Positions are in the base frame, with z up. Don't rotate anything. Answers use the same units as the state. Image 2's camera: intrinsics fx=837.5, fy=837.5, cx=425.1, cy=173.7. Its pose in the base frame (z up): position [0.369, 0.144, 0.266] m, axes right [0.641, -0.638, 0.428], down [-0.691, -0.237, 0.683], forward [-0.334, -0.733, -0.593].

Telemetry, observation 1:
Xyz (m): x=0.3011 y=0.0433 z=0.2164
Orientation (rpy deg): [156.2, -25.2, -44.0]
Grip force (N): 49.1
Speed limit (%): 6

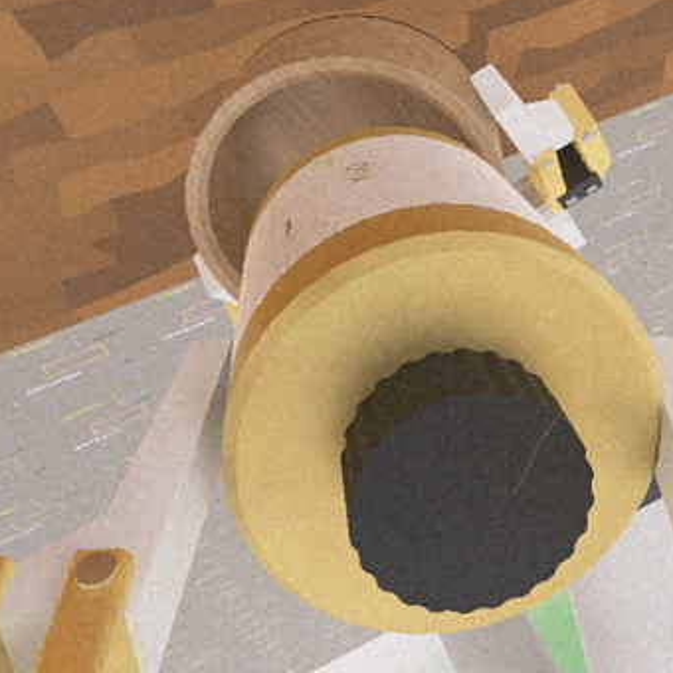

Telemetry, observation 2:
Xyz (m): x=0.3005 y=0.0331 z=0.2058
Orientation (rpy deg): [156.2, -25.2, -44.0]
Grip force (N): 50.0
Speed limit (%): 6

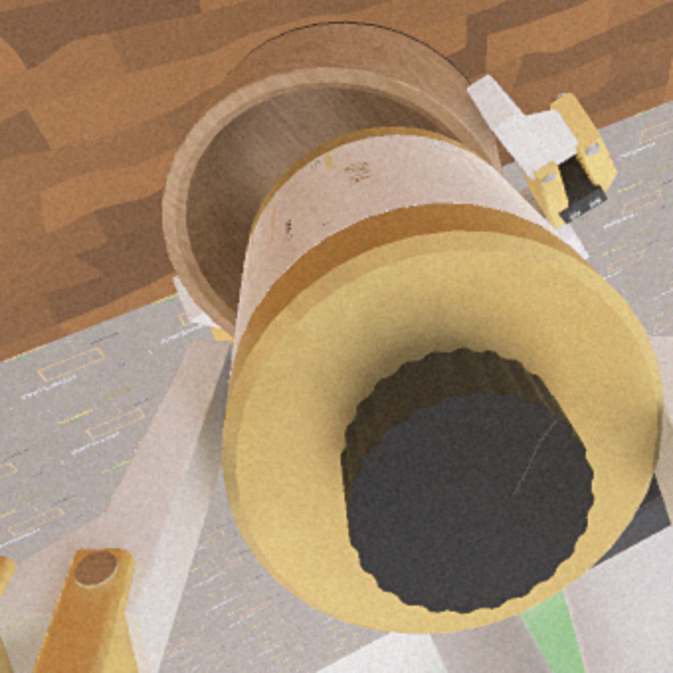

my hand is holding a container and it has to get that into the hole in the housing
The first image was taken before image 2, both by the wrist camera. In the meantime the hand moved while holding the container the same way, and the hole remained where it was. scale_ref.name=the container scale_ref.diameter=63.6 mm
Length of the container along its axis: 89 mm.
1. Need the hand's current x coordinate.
0.3005 m

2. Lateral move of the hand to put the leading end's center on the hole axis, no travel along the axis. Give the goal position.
x=0.2912 y=0.0413 z=0.2003

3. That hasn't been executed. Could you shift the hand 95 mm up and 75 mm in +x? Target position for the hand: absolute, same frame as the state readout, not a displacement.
x=0.3755 y=0.0331 z=0.3008

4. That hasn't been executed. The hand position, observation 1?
x=0.3011 y=0.0433 z=0.2164

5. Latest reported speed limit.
6%
